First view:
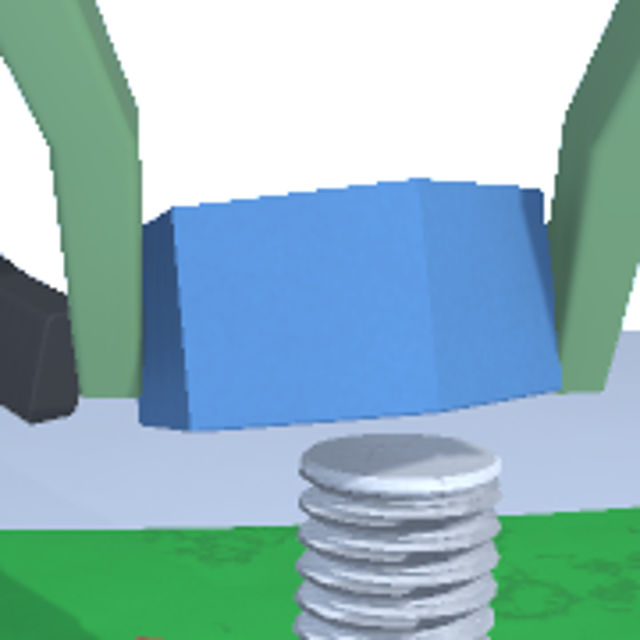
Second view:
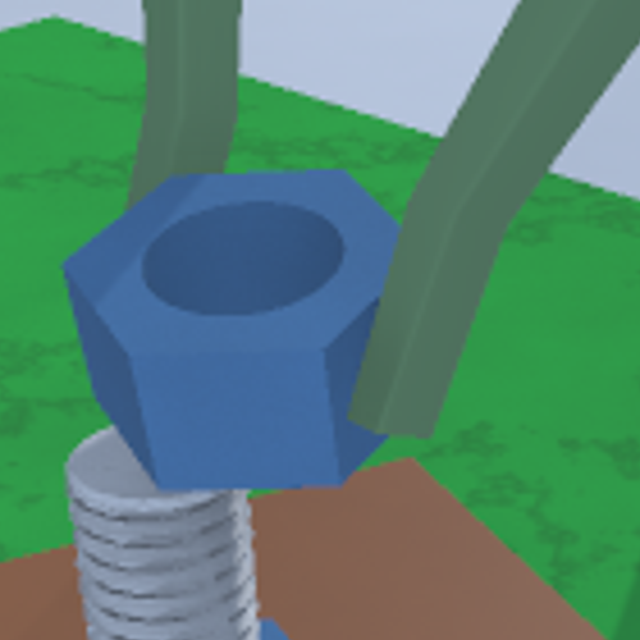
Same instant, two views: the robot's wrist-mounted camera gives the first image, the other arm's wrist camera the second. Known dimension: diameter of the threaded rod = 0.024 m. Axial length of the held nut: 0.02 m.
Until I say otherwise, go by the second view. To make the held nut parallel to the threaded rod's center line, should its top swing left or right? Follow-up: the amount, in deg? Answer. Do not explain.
5° right
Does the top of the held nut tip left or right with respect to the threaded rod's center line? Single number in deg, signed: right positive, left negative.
-5
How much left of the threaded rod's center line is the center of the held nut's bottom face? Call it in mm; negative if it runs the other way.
-14.8
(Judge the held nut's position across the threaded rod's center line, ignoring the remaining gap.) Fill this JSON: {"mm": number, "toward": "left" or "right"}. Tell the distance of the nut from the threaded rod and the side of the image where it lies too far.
{"mm": 14.8, "toward": "right"}
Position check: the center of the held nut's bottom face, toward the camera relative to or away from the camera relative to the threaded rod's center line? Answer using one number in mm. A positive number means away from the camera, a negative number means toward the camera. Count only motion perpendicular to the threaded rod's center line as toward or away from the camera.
0.6
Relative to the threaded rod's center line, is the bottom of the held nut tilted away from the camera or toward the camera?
Away
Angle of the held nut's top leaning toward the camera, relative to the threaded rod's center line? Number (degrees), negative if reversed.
10
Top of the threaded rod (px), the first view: (401, 454)
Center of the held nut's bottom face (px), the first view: (345, 410)
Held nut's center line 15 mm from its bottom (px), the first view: (332, 264)
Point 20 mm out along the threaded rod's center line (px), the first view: (406, 278)
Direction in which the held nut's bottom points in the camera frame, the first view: [0.08, 0.99, -0.09]
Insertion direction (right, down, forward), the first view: [0.00, 1.00, 0.07]
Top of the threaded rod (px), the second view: (155, 457)
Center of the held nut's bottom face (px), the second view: (265, 394)
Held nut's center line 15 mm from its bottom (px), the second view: (248, 295)
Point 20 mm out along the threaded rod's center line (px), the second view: (139, 313)
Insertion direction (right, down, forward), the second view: [0.00, 0.80, 0.61]
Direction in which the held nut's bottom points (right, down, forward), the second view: [0.05, 0.67, 0.74]
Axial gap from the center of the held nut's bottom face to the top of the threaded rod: 7.7 mm
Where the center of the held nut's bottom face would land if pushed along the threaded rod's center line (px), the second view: (268, 447)
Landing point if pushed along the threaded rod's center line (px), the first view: (343, 483)
